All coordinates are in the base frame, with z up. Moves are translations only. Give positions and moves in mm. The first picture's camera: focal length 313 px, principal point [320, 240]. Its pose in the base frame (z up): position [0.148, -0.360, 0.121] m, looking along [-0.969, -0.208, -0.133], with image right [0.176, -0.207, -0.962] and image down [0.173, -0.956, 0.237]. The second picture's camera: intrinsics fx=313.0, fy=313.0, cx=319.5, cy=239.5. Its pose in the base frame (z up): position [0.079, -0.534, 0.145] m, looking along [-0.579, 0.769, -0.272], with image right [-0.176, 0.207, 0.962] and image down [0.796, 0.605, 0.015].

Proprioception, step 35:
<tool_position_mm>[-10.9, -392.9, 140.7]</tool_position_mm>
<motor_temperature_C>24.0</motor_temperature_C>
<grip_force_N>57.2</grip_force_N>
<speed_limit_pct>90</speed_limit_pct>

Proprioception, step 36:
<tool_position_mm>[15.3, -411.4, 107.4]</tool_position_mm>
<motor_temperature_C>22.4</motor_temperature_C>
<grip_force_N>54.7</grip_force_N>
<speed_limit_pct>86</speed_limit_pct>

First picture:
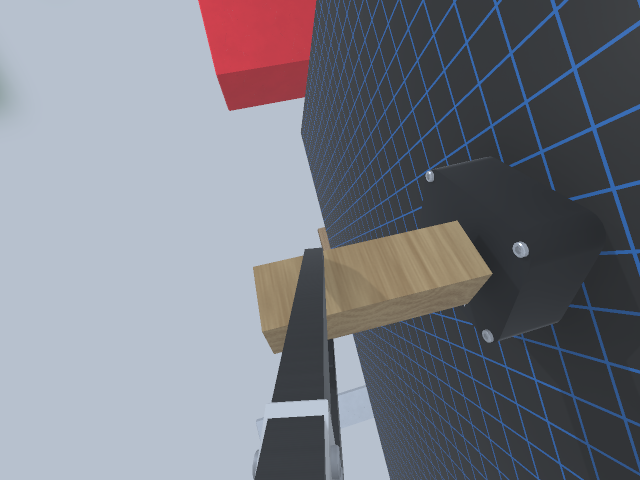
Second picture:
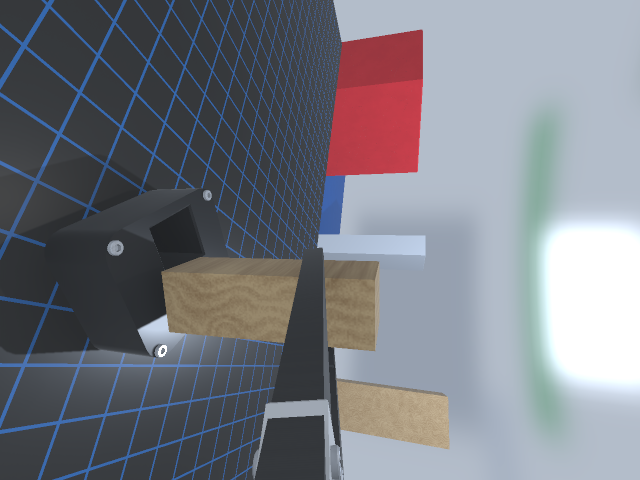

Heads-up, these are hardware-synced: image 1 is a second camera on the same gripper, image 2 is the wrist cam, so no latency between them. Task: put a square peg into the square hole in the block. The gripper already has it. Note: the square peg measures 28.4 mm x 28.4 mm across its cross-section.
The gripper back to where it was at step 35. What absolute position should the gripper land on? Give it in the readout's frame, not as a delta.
[-10.9, -392.9, 140.7]
